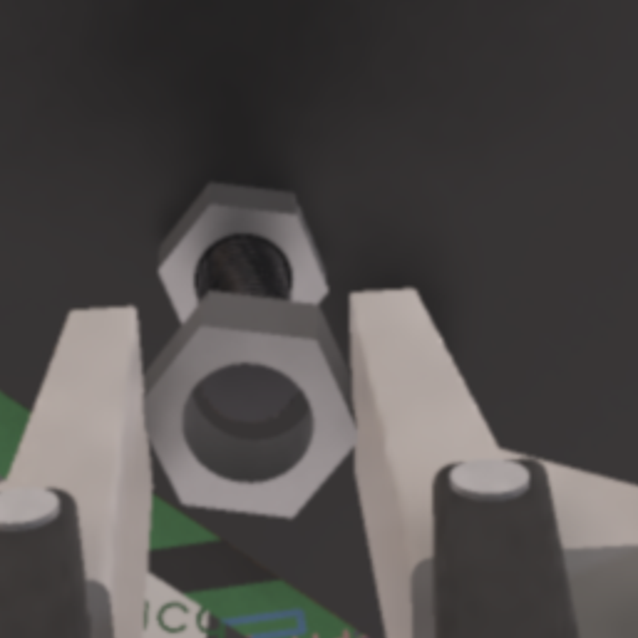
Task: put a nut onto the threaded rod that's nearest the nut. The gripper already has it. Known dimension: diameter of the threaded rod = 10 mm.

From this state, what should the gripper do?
Swing the nut's rear end 5° right, pivoting on its leading end. Move the nut 4 mm away from the camera. Then push it straight on.

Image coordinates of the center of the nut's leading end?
x=253, y=383

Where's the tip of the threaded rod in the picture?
x=249, y=377

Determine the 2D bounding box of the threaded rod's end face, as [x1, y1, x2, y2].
[198, 329, 301, 424]

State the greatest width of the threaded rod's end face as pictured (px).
103 px

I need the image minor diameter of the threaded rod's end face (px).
94 px

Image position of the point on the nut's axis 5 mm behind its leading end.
x=250, y=406

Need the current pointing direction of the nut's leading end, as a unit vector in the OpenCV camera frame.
[0.06, -0.42, 0.91]

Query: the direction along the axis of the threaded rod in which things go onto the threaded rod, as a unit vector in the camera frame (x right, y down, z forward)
[-0.02, -0.42, 0.91]

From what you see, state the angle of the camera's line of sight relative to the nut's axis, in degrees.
23°

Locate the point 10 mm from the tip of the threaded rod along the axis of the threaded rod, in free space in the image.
x=252, y=421

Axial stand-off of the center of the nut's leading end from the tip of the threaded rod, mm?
12 mm

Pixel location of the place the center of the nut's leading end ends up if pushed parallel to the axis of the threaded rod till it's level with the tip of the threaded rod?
x=249, y=333

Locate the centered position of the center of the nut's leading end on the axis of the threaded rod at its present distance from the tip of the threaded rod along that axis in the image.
x=253, y=429
